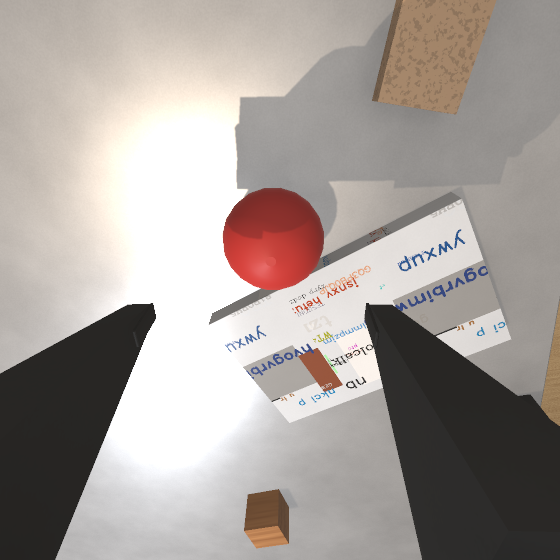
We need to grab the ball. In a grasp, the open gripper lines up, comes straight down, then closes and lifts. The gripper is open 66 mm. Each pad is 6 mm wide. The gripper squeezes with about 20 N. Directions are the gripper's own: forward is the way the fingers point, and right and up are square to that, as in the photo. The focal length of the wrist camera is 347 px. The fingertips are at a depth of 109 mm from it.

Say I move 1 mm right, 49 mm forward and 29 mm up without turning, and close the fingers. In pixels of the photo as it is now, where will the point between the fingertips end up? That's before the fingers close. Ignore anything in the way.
(267, 182)

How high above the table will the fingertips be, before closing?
36 mm

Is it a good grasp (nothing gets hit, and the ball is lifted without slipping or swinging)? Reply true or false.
false

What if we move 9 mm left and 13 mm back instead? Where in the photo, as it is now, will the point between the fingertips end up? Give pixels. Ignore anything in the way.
(224, 335)

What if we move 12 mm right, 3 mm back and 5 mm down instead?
(298, 328)

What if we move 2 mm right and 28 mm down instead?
(267, 377)

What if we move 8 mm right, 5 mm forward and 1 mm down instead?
(286, 306)
